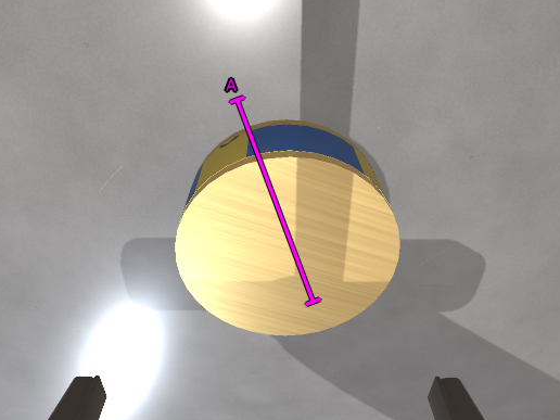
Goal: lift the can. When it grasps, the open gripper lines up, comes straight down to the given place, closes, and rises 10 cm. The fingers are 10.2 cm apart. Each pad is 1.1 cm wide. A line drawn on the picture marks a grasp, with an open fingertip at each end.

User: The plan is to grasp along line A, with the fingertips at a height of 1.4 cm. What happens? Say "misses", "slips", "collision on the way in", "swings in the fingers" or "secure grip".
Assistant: secure grip
